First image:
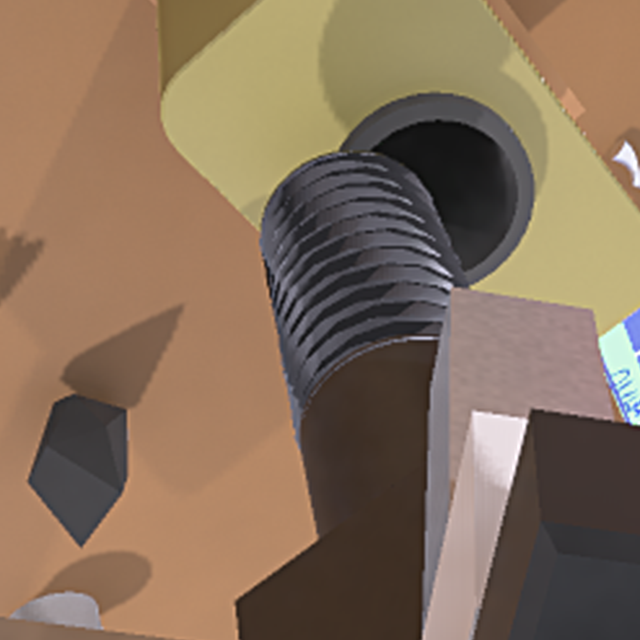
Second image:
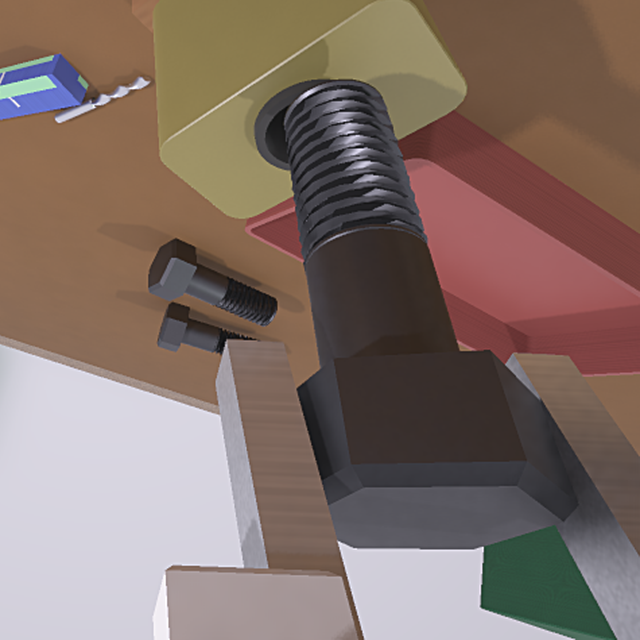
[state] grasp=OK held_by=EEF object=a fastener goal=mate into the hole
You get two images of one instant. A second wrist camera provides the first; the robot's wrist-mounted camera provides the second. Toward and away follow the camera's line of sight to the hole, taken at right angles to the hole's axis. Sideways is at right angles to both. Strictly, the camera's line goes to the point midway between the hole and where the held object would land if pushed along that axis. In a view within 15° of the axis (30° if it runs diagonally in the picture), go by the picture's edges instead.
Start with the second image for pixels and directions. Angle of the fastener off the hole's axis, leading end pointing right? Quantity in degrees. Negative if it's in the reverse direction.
3.0

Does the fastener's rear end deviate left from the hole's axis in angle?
yes

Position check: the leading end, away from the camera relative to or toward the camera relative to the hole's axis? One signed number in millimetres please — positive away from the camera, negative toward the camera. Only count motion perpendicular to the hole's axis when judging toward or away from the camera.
-10.0

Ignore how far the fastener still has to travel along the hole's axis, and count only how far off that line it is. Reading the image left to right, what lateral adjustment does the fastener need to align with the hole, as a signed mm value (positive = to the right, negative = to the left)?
-4.9 mm

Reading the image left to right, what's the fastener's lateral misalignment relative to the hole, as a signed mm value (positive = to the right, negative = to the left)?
+4.9 mm

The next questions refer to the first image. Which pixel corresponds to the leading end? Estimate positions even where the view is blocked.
(347, 229)

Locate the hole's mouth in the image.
(433, 203)

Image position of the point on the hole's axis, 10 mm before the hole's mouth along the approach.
(450, 242)

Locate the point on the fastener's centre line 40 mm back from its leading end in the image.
(416, 455)

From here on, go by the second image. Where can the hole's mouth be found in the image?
(311, 132)

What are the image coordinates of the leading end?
(333, 116)

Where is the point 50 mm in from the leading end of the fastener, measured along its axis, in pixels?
(382, 336)

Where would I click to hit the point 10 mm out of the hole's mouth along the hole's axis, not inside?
(320, 164)

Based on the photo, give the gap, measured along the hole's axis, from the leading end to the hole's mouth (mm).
7.6 mm

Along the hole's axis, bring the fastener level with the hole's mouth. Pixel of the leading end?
(325, 91)

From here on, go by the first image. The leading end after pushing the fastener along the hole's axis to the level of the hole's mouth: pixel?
(339, 199)
